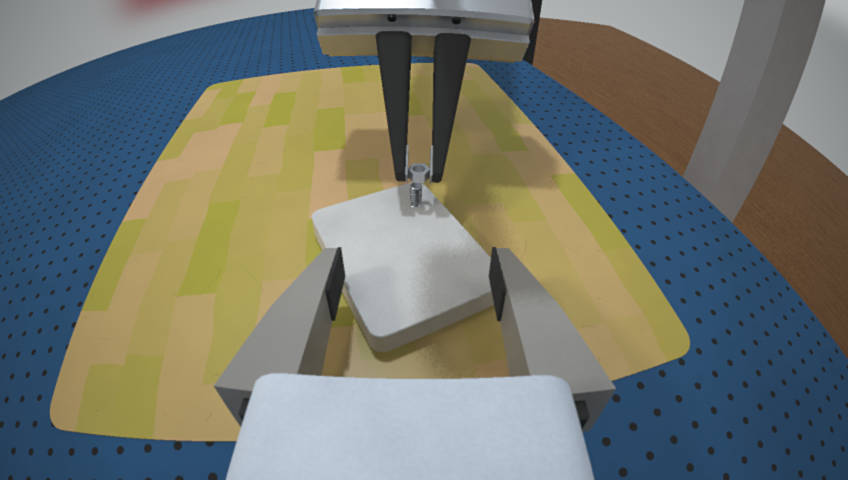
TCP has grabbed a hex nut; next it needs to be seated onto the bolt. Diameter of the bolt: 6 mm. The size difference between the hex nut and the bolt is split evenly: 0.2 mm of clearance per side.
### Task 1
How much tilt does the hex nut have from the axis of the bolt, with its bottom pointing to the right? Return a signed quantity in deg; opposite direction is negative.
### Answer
0
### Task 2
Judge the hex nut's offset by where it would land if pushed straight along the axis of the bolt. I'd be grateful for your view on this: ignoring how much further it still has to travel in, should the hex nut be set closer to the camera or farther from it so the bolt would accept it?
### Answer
closer
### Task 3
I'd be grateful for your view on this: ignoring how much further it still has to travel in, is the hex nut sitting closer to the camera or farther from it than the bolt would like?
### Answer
farther
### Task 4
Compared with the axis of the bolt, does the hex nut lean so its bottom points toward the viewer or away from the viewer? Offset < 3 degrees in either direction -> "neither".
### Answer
neither
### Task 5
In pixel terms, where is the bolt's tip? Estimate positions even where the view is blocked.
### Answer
x=416, y=185
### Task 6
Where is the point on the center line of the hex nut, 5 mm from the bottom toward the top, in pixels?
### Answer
x=418, y=168
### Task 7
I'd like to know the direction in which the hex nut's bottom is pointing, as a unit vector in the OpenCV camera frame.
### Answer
[-0.03, 0.73, 0.68]
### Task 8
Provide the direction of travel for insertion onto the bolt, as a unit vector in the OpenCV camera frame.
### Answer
[-0.04, 0.73, 0.68]
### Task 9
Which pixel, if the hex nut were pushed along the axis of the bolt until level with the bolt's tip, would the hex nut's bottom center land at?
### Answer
x=418, y=182
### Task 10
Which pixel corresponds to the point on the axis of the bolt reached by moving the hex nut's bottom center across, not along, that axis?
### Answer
x=416, y=180
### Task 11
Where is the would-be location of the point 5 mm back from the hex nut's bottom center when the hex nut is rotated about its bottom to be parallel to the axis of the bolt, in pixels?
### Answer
x=419, y=168
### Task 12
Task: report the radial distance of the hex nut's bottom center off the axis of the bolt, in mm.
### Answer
2.5 mm
